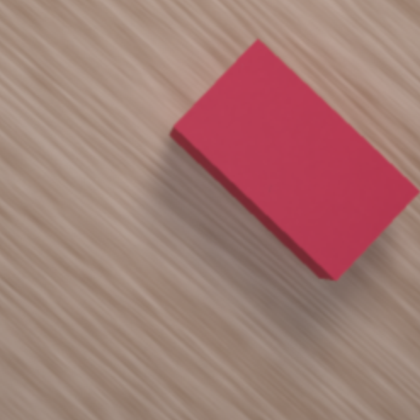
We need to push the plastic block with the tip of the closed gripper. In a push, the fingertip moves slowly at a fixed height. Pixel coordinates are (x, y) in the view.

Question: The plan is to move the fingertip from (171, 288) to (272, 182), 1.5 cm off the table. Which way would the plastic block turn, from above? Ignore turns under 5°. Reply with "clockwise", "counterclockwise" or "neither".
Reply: neither
